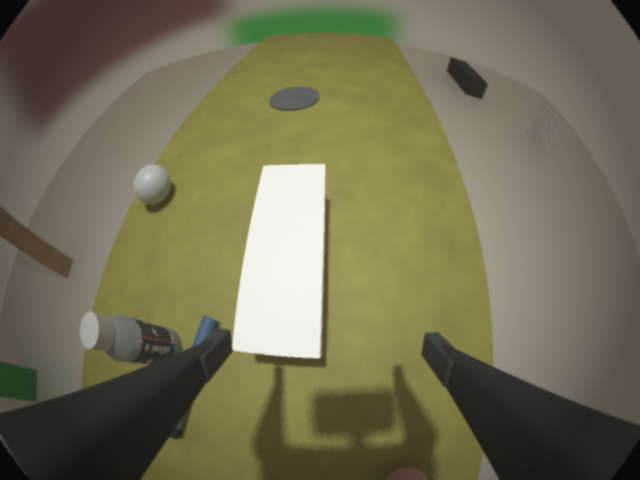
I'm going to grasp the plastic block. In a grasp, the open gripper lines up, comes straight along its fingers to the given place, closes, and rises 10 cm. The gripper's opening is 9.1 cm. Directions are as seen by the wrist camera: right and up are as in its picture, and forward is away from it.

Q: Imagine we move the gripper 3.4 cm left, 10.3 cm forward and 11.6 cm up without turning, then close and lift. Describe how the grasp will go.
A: The fingers miss it, and close on air.

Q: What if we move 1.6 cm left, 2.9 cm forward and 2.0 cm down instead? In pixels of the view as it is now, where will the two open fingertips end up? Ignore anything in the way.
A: (227, 348) and (374, 356)

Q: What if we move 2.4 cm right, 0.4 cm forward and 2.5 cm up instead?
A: (280, 291) and (464, 289)
